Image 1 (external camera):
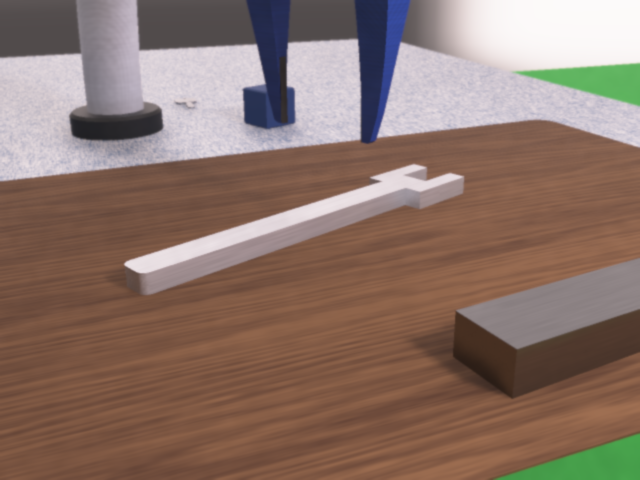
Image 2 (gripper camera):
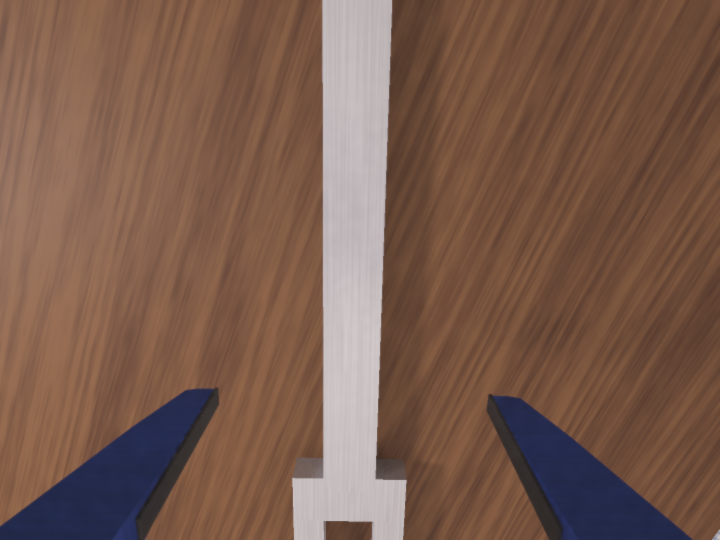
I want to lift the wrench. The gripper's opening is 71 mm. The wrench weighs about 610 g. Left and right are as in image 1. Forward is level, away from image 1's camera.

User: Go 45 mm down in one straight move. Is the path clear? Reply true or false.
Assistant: true
